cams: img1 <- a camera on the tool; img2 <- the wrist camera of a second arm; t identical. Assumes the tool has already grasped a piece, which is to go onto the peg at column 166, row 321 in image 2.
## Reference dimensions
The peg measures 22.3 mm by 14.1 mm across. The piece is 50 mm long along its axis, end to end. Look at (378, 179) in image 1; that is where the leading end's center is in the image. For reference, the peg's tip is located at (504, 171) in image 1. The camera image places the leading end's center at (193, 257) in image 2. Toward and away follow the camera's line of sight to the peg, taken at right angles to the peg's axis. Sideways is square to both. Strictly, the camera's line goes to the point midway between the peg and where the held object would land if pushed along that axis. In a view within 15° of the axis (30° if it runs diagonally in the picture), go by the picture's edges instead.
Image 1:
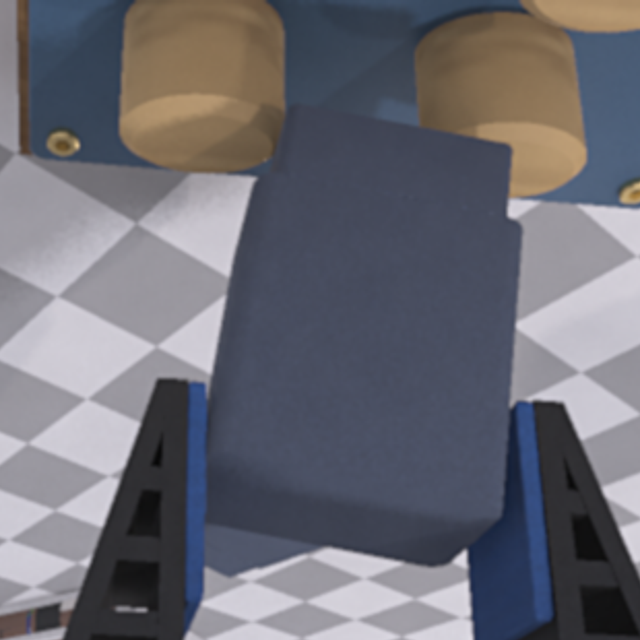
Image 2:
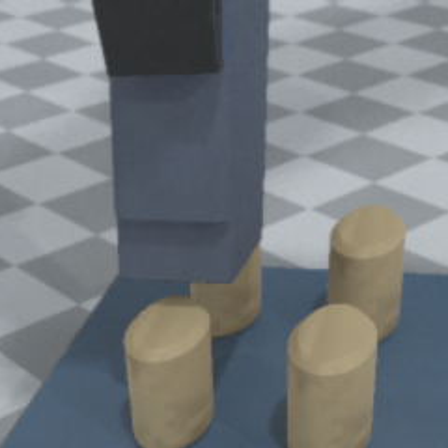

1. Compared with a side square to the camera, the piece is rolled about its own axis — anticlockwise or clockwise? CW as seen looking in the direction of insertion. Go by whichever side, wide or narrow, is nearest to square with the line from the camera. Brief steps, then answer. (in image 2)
Across its leading end, its midline runs from (139, 255) to (249, 259)
Square to the camera, that would run from (137, 259) to (250, 255)
So it's rolled about 14° clockwise
Final answer: clockwise
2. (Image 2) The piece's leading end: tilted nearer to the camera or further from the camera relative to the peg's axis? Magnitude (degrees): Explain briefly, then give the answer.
If it were straight, the piece would be seen about 65° from end-on
It's seen about 73° from end-on
Its rear end leans 73 - 65 = 8° further from the camera, so its leading end points nearer to the camera
Final answer: 8° nearer
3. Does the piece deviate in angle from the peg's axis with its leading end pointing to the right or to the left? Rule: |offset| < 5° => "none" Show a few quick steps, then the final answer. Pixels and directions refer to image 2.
Leading end at (193, 257)
30 mm back along its center line: (192, 83)
If it were straight, that would be at (184, 89)
The difference has a component of 9.6 px to the right
At about 6.03 px/mm, that's 9.6 / 6.03 = 1.6 mm
Its rear end leans asin(1.6 / 30) = 3° that way, so its leading end points to the left
Final answer: none
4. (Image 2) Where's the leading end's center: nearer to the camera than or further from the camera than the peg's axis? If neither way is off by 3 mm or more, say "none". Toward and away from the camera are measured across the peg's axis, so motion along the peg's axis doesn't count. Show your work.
Image 2: leading end at (193, 257), peg at (166, 321)
Image 1: leading end at (378, 179), peg at (504, 171)
Let g be the gap along the axis, d the offset away from image 2's camera, and s the offset to the right in image 2
s ≈ 5.5 mm
In image 2 it looks 11.0 mm out along the axis: 0.88 g + 0.47 d - 0.01 s = 11.0
In image 1 it looks -15.5 mm across the axis (right is positive): -0.98 d + 0.19 s = -15.5
Solving: g = 3.5 mm, d = 16.9 mm
Final answer: further
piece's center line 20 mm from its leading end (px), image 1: (361, 304)
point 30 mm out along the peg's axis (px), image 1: (522, 365)
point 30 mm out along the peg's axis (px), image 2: (153, 149)
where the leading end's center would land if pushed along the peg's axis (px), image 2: (194, 274)
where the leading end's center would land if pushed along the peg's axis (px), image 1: (377, 158)
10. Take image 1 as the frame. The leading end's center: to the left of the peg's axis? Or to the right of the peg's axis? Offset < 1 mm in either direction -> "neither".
left
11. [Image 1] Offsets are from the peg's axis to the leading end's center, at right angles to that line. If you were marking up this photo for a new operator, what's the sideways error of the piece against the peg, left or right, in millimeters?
Left, 16.1 mm
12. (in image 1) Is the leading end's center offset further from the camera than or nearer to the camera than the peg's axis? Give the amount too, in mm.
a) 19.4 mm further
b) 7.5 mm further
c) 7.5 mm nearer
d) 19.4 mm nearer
c
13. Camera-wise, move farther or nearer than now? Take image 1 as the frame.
Farther
